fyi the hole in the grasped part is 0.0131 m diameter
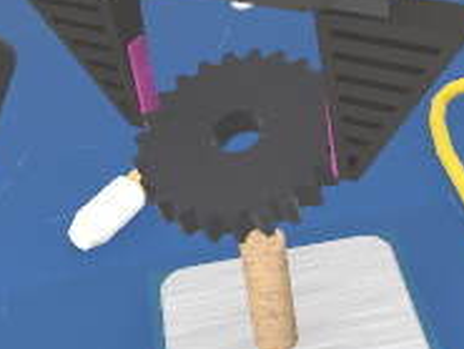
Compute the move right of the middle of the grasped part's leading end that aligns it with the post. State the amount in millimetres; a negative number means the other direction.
0.7
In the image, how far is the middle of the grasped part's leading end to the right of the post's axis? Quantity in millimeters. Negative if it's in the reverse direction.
-0.7
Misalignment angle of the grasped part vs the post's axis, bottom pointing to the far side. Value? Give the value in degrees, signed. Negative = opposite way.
15.9
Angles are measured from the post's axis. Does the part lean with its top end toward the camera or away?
toward
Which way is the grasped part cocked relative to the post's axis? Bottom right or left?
Right
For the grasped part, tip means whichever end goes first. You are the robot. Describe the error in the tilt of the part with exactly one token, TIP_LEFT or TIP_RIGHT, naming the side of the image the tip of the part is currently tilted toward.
TIP_RIGHT
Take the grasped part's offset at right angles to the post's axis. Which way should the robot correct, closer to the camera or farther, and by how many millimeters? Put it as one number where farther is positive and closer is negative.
+4.6 mm
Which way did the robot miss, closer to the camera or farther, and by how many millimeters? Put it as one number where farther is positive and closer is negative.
-4.6 mm
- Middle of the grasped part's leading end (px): (245, 152)
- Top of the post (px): (261, 240)
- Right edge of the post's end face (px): (284, 237)
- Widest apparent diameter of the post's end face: 46 px
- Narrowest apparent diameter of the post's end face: 30 px
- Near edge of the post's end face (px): (264, 255)
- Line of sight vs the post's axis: 49.9 degrees
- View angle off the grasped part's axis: 39.7 degrees
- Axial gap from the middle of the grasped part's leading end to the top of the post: 33.5 mm
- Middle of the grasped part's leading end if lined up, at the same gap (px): (247, 141)
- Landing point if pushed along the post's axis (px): (261, 251)
